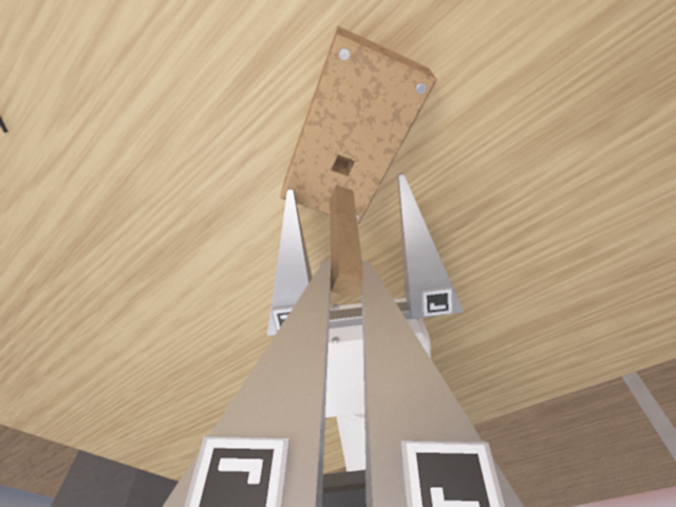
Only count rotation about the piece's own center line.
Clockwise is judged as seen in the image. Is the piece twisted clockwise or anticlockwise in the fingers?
clockwise

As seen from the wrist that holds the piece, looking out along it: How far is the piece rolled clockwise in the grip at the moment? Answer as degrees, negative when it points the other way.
20
